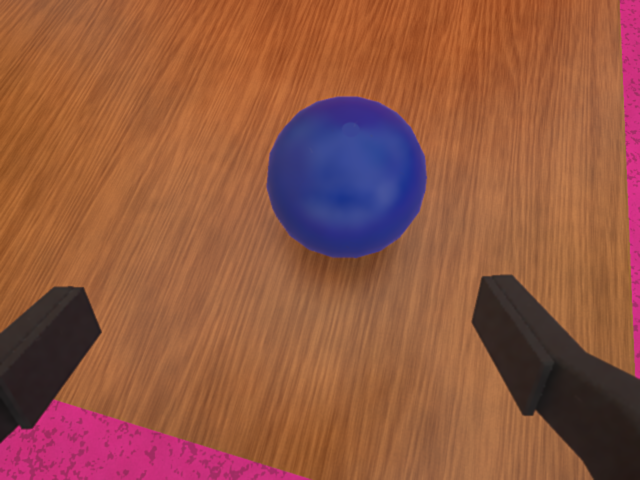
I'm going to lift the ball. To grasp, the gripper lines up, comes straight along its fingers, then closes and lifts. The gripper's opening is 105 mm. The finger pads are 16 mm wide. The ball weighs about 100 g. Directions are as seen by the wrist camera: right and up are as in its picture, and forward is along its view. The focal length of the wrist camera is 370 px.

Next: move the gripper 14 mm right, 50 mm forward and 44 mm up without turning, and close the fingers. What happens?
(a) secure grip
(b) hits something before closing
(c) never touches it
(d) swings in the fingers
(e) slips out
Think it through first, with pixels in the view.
Open fingertips: (203, 180) and (458, 173)
Their height above the table: 46 mm
Way in: clear.
The fingers overlap it by 24 mm from their tips.
Width at the pads: 64 mm
Once gripped, the pads press on it about 20° from head-on.
Weight: about 100 g
Center of mass: (345, 179)
The pads can hold that.
Answer: a

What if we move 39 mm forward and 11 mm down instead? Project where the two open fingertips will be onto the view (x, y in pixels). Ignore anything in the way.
(156, 318) and (432, 311)

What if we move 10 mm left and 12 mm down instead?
(59, 353) and (440, 343)

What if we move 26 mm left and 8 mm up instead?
(1, 279) and (382, 269)
